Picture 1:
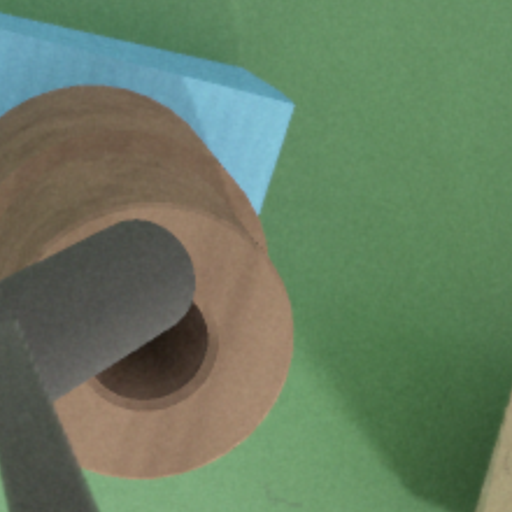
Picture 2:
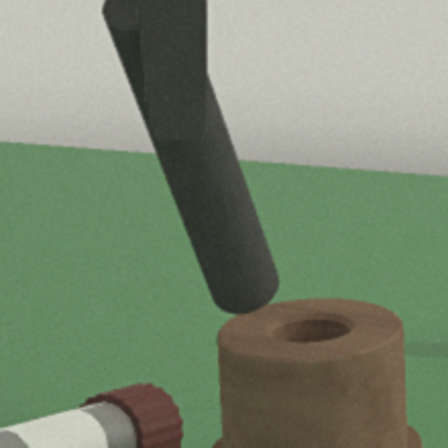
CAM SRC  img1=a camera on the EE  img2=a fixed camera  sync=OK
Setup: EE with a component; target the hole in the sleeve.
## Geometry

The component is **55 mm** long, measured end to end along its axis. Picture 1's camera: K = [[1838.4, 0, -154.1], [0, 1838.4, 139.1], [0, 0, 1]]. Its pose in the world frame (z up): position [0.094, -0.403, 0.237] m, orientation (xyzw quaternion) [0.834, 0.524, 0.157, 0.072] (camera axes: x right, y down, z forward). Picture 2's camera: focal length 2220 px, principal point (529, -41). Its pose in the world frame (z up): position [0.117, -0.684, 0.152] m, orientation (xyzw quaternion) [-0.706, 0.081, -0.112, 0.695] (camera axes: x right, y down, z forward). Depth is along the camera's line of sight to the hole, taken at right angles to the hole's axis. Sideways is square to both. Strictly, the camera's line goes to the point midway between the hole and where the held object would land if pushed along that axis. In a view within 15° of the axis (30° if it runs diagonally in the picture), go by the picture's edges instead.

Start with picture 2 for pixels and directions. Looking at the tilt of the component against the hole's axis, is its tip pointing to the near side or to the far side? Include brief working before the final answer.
If it were straight, the component would be seen about 72° from end-on
It's seen about 41° from end-on
Its tail end leans 72 - 41 = 31° to the near side, so its tip points to the far side
=> far side

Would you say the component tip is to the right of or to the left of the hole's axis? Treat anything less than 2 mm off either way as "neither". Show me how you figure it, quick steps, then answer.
Tip at (245, 286), hole at (310, 327)
Gap along the axis ≈ 6.4 mm
Pushed straight in, it lands at (247, 330)
Its miss has a component of 63.0 px left
Scale that way ≈ 7.27 px/mm
Offset = 63.0 / 7.27 = 8.7 mm
=> left

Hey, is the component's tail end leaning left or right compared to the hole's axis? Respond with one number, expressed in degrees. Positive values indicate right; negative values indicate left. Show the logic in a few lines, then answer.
Tip at (245, 286)
20 mm back along its center line: (210, 192)
If it were straight, that would be at (238, 145)
The difference has a component of 28.4 px left
At about 7.53 px/mm, that's 28.4 / 7.53 = 3.8 mm
Its tail end leans asin(3.8 / 20) = 11° that way, so its tip points right
=> -11
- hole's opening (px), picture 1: (147, 344)
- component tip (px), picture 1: (140, 276)
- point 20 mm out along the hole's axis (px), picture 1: (192, 437)
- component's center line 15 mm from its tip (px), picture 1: (59, 321)
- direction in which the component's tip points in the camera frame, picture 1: [0.54, -0.17, 0.82]
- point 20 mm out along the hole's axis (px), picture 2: (304, 187)
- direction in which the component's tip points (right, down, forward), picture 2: [0.14, 0.72, 0.68]
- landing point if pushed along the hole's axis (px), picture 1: (128, 252)

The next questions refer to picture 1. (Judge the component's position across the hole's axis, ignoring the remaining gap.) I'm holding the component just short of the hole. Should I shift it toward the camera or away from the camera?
I should shift it away from the camera.

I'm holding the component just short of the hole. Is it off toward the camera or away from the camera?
It's off toward the camera.
